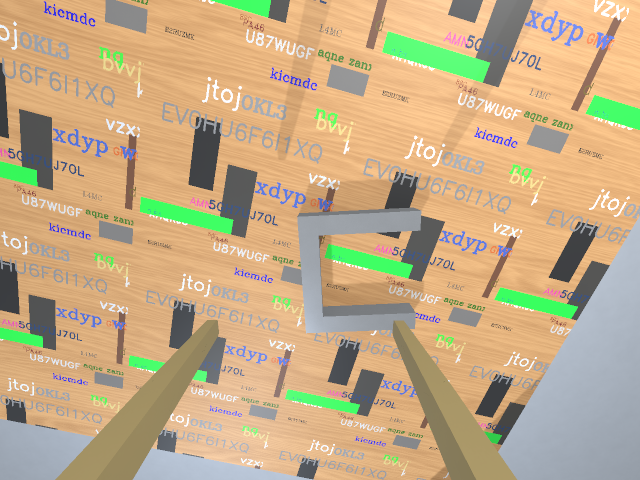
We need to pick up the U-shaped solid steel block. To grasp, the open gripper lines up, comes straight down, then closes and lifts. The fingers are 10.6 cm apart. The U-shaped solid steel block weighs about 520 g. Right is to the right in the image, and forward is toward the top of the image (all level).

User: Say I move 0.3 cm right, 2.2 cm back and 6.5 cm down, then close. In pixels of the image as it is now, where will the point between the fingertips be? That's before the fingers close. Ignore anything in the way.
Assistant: (313, 305)

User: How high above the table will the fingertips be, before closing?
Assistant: 0.7 cm

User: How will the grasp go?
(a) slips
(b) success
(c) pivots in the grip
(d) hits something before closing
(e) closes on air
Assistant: d
